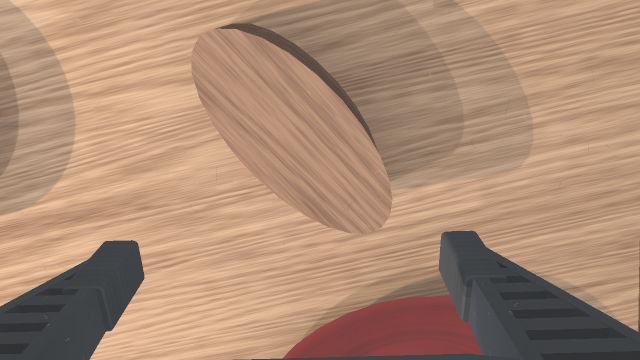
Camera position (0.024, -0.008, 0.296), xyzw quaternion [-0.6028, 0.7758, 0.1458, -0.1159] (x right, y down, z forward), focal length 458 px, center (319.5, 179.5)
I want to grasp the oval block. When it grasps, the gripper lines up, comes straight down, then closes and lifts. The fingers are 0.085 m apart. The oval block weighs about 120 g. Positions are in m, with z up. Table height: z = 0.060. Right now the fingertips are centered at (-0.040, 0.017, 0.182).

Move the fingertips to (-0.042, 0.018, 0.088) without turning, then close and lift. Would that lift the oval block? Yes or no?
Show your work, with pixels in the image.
Open fingertips: (211, 160) and (388, 155)
Their height above the table: 0.028 m
Way in: clear.
The fingers overlap it by 0.017 m from their tips.
Width at the pads: 0.062 m
Once gripped, the pads press on it about 10° from head-on.
Weight: about 120 g
Center of mass: (299, 126), 0.017 m horizontally from the middle of where it's gripped
The pads can hold that.
Answer: Yes
